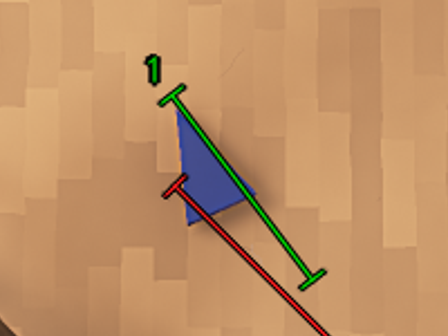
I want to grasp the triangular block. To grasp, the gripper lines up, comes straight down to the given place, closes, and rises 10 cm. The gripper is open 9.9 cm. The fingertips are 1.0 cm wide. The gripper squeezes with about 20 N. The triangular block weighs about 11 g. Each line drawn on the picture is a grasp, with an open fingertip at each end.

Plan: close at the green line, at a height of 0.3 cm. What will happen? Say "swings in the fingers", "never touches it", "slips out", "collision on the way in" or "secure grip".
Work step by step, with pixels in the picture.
Open fingertips: (172, 95) and (312, 279)
Way in: clear.
The fingers overlap it by 1.4 cm from their tips.
Width at the pads: 4.8 cm
Once gripped, the pads press on it head-on.
Weight: about 11 g
Center of mass: (206, 176), 0.9 cm horizontally from the middle of where it's gripped
The pads can hold that.
Answer: secure grip
